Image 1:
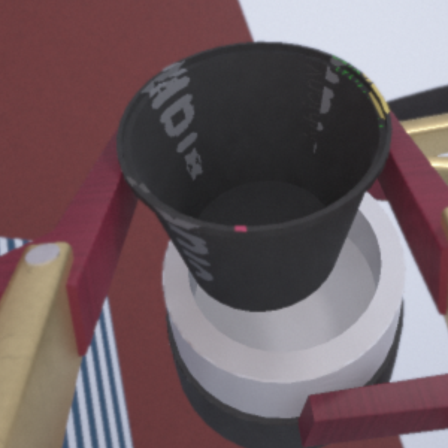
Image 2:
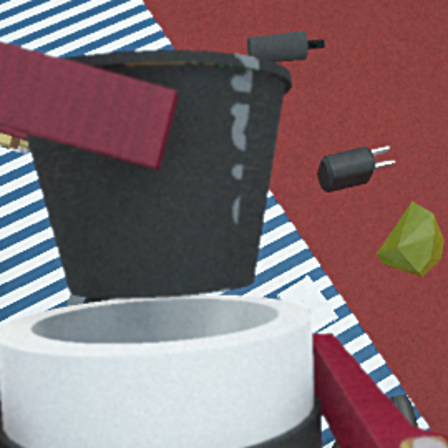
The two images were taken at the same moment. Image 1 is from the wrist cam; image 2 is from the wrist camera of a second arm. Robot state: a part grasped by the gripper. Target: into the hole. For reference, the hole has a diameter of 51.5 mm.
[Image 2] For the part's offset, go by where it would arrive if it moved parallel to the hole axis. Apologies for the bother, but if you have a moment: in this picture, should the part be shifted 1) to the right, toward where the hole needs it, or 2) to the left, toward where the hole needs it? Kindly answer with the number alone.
2
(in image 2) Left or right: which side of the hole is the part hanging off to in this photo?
right
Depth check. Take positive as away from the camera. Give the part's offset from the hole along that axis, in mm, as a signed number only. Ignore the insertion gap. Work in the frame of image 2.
+5.3
